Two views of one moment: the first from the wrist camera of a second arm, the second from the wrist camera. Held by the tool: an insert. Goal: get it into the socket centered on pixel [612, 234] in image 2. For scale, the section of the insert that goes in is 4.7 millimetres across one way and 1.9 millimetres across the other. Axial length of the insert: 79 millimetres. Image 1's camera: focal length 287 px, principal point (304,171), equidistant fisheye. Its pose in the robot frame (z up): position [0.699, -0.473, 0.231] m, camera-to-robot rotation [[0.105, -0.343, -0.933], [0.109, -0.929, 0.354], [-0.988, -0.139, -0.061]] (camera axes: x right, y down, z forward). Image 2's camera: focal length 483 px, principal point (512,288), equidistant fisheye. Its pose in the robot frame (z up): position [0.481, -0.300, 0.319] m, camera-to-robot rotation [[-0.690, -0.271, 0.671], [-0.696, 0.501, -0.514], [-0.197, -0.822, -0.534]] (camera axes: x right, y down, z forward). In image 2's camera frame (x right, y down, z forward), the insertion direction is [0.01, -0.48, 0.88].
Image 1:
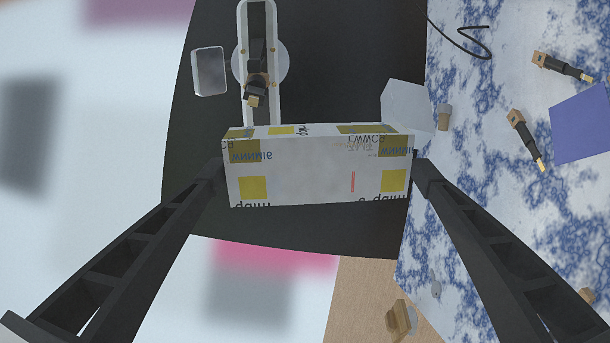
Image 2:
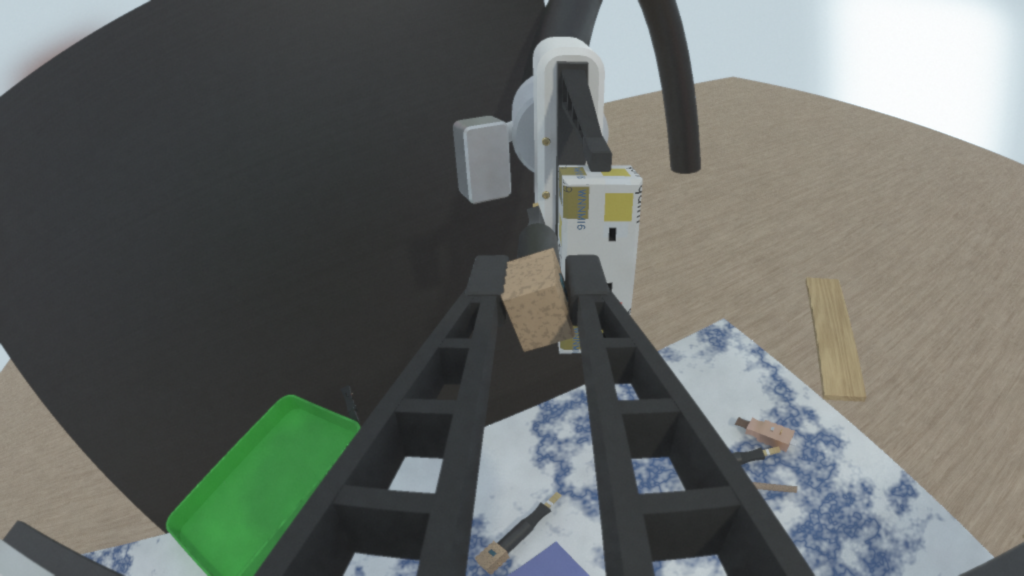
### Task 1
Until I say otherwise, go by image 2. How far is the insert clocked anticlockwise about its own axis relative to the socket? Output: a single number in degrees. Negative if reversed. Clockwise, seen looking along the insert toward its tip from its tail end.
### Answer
18
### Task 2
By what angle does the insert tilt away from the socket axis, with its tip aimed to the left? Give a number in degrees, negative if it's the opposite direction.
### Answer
-1
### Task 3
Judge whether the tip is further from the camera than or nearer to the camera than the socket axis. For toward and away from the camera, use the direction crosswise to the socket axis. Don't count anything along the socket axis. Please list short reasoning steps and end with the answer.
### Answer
Image 2: tip at (537,209), socket at (612,234)
Image 1: tip at (252,104), socket at (279,162)
Let g be the gap along the axis, d the offset away from image 2's camera, and s the offset to the right in image 2
s ≈ -22.9 mm
In image 2 it looks -19.3 mm out along the axis: 0.42 g + 0.9 d + 0.14 s = -19.3
In image 1 it looks 24.7 mm out along the axis: 0.38 g - 0.21 d - 0.9 s = 24.7
Solving: g = 0.7 mm, d = -18.2 mm
Answer: Nearer
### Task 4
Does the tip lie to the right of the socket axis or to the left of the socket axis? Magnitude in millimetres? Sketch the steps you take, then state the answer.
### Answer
Tip at (537,209), socket at (612,234)
Gap along the axis ≈ 0.5 mm
Pushed straight in, it lands at (537,208)
Its miss has a component of 63.6 px to the left
Scale that way ≈ 2.77 px/mm
Offset = 63.6 / 2.77 = 23.0 mm
Answer: 23.0 mm left
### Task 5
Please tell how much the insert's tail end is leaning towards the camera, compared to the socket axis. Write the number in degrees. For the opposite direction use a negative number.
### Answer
4
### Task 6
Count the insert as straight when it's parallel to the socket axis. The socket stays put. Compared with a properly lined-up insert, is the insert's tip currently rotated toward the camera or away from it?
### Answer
The tip is rotated 4° away from the camera.
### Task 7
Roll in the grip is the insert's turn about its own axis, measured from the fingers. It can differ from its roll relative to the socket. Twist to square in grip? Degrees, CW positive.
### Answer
+18°
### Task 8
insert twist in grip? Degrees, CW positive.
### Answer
-18°
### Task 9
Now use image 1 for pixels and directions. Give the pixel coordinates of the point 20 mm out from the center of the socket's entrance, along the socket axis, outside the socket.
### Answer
(279,147)
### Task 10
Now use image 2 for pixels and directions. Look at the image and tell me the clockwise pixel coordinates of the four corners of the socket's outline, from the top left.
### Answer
(609,227), (616,227), (615,241), (608,241)
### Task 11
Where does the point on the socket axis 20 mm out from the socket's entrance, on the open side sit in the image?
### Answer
(623,257)
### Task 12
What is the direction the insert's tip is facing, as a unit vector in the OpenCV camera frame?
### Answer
[0.05, -0.43, 0.90]
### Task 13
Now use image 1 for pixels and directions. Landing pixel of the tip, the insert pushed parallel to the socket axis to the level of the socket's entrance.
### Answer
(252,104)
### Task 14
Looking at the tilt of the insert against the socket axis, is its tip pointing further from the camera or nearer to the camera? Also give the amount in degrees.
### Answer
1° further
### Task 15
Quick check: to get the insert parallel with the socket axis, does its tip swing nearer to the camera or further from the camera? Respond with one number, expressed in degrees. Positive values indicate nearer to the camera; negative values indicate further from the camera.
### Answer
1
